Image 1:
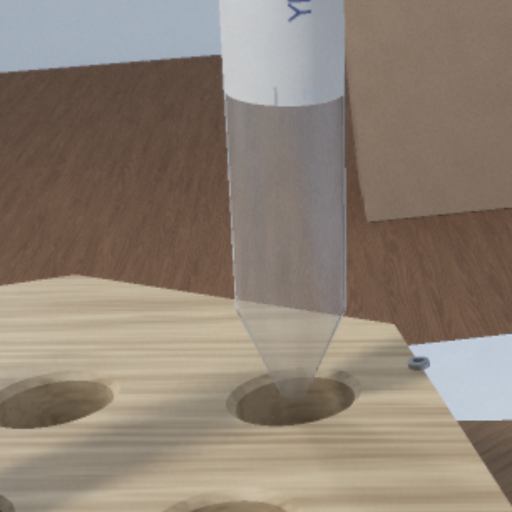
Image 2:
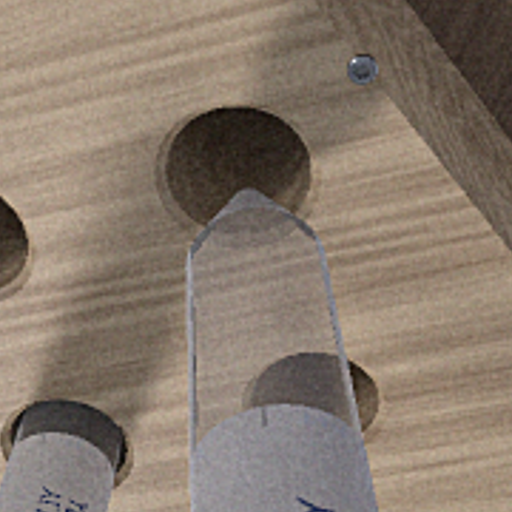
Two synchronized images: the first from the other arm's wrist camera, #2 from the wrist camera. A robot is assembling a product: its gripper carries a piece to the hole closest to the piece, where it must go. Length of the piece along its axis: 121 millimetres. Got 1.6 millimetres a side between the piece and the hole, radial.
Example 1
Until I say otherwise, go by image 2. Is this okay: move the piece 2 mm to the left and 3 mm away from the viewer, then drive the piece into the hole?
No. That move goes the wrong way. Swing the piece's back end 7 degrees to the left, pivoting on its tip. Move the piece 2 mm to the left and 3 mm toward the viewer. Then guide it straight in.
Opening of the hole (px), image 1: [294, 395]
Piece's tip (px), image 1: [293, 392]
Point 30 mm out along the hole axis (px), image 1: [274, 255]
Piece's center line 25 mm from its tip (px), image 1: [290, 276]
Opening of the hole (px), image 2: [237, 178]
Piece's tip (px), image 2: [248, 202]
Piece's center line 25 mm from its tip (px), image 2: [258, 293]
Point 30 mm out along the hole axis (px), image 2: [223, 285]
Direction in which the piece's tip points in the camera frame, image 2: [-0.01, -0.60, 0.80]
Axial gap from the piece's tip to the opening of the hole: 2 mm
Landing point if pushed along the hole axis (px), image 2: [249, 195]
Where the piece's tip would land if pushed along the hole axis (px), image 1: [295, 402]
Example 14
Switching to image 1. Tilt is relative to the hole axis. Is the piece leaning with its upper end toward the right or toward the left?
Its upper end is leaning toward the right.
